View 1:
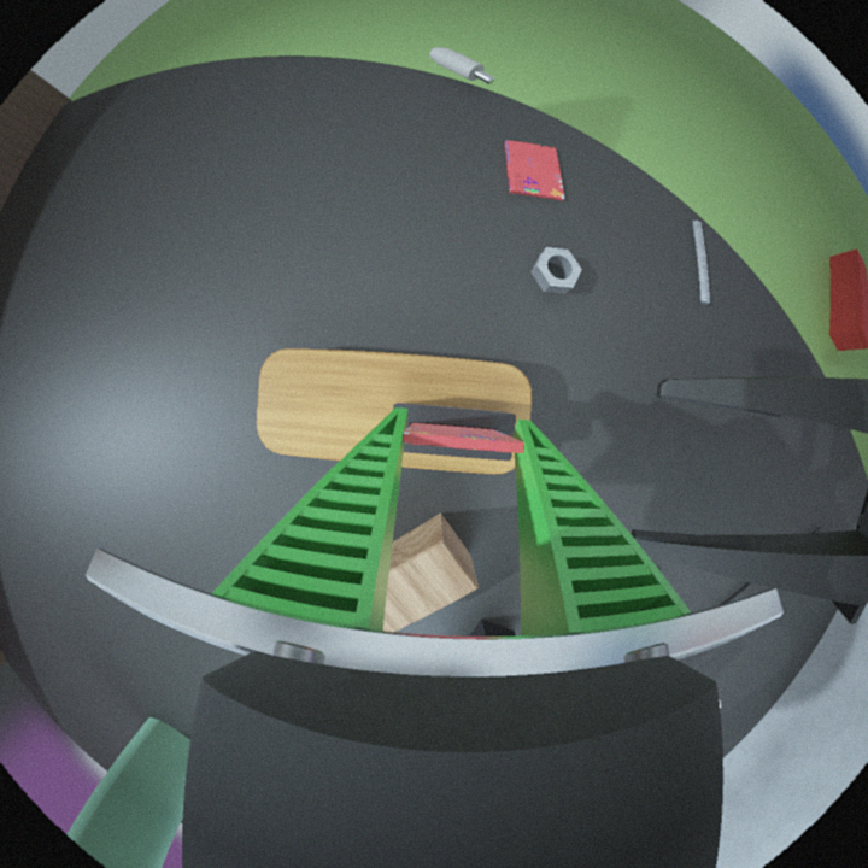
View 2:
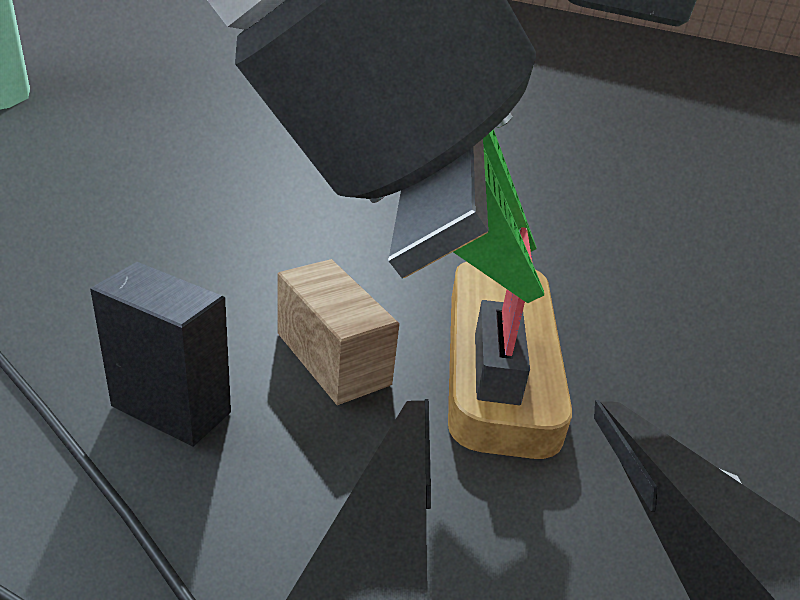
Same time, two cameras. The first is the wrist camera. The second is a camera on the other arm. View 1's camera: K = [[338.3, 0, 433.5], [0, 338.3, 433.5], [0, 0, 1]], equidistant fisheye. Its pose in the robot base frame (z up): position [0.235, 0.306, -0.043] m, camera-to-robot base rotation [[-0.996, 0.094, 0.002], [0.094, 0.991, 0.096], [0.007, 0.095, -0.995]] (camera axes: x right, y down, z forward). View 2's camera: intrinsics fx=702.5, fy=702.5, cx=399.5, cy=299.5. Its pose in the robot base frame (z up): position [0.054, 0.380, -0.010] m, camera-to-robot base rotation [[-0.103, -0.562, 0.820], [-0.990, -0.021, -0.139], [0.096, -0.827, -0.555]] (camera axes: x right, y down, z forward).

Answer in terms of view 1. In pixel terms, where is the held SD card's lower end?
(454, 430)
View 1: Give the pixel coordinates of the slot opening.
(453, 432)
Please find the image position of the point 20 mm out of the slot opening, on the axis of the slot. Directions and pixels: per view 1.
(459, 440)
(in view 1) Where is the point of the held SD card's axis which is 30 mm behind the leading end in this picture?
(463, 442)
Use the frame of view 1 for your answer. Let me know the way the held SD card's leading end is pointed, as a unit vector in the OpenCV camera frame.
[0.00, -0.09, 1.00]
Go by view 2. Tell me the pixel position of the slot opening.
(504, 333)
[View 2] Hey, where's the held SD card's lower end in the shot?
(506, 333)
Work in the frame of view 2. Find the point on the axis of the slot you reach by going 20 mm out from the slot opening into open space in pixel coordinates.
(515, 280)
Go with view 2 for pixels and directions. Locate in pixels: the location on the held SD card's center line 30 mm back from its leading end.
(525, 251)
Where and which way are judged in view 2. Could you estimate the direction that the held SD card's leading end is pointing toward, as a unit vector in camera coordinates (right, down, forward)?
[-0.10, 0.83, 0.55]
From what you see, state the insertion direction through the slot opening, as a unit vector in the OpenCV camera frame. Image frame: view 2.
[-0.10, 0.83, 0.55]
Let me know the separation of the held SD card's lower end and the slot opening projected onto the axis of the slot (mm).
0.2 mm
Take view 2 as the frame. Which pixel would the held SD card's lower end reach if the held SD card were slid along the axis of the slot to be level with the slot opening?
(506, 333)
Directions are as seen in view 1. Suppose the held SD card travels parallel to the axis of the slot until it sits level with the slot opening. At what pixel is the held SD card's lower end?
(454, 430)
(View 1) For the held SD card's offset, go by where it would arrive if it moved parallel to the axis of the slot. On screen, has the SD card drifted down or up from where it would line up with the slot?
Up
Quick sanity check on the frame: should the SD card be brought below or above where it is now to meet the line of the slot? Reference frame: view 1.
Below
